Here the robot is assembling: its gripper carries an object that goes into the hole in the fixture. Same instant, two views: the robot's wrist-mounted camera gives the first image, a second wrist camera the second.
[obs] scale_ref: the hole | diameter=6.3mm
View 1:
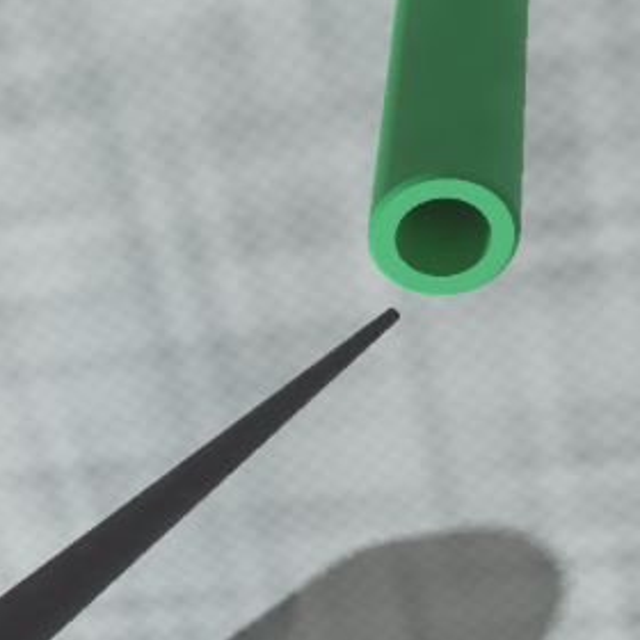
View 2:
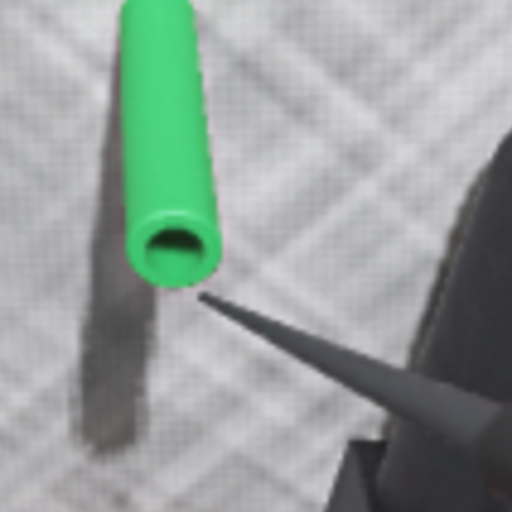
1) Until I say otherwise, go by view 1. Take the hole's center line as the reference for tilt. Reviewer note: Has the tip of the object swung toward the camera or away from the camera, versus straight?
The tip has swung 4° toward the camera.
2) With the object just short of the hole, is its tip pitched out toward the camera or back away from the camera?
Out toward the camera
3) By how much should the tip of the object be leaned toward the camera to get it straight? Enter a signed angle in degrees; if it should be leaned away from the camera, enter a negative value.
-4°
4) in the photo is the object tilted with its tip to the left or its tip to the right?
right
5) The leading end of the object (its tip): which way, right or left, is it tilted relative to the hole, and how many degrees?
Right, 31°
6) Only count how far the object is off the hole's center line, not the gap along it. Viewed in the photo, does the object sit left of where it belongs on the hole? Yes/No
Yes
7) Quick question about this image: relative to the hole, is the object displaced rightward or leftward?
It's displaced leftward.
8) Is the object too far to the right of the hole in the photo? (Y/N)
N
